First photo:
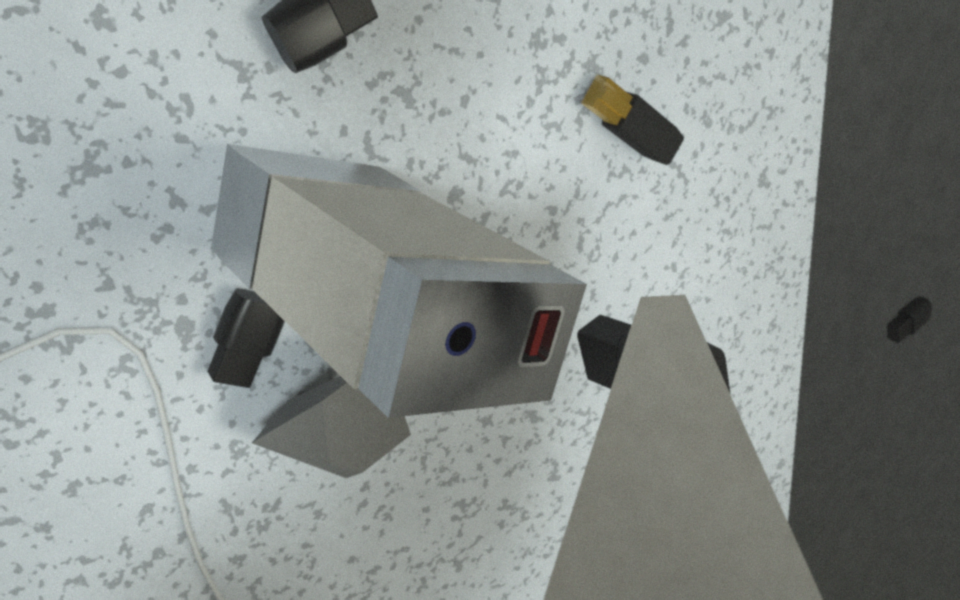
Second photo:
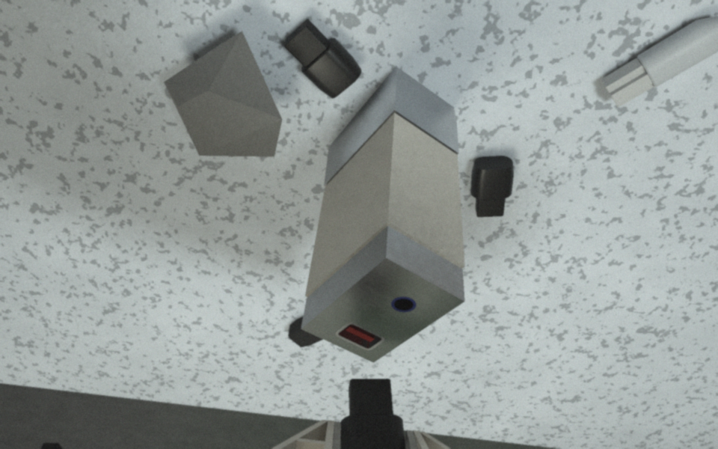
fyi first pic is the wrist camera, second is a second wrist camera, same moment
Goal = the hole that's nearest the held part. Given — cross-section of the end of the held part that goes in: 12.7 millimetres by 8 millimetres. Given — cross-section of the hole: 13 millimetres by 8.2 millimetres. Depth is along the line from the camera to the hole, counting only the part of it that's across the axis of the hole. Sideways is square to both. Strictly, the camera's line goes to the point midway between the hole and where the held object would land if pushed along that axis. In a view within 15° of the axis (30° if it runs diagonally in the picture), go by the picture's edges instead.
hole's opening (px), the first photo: (541, 336)
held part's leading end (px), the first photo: (594, 347)
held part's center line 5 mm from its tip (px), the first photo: (612, 353)
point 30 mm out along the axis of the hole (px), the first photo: (639, 399)
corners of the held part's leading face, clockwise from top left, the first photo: (574, 331), (601, 312), (612, 361), (587, 381)
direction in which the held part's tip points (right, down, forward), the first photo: [-0.62, -0.23, 0.75]
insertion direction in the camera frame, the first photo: [-0.58, -0.38, 0.72]
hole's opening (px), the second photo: (359, 336)
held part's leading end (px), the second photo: (369, 383)
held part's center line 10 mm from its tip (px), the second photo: (371, 414)
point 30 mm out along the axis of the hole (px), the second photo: (352, 422)
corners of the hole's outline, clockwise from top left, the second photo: (336, 334), (351, 323), (383, 338), (368, 349)
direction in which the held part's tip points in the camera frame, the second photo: [-0.04, -0.77, 0.64]
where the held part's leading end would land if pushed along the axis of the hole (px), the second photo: (372, 341)
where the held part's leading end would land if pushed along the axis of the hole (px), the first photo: (545, 317)

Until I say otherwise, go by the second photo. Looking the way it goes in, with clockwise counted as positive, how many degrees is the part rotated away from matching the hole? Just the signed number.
-30.5

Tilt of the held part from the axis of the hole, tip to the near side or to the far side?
near side

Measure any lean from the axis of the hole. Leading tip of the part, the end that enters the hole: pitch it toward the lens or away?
Away

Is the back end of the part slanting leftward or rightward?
It slants rightward.

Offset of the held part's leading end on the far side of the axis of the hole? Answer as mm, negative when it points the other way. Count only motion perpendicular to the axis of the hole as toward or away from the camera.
+2.1

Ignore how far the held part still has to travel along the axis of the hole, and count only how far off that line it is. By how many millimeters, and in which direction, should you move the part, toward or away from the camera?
2.1 mm toward the camera

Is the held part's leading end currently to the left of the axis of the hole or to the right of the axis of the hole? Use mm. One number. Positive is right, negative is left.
+4.2

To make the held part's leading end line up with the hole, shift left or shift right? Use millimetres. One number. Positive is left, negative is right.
+4.2
